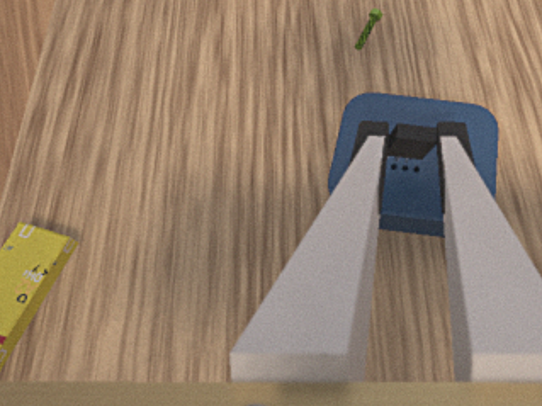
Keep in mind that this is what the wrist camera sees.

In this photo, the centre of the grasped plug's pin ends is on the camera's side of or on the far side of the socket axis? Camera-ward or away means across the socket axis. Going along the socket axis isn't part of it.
Far side

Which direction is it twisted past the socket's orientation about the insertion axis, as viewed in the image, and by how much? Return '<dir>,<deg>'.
counterclockwise,7

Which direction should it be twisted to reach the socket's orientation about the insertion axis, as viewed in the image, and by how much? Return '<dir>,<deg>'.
clockwise,7

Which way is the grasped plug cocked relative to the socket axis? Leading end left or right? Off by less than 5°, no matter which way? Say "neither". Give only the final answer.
Left

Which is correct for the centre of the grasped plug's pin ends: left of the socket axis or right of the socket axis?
Left

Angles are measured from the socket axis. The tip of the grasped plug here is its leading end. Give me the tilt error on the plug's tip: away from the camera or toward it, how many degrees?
Away from the camera, 6°

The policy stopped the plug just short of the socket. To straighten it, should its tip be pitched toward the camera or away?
Its tip should be pitched toward the camera.
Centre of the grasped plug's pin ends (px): [395, 159]
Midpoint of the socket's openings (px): [405, 167]
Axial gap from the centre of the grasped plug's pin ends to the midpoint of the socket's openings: 2.8 mm
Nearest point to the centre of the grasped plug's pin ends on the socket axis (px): [405, 164]
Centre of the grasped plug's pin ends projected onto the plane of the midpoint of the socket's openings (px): [395, 163]
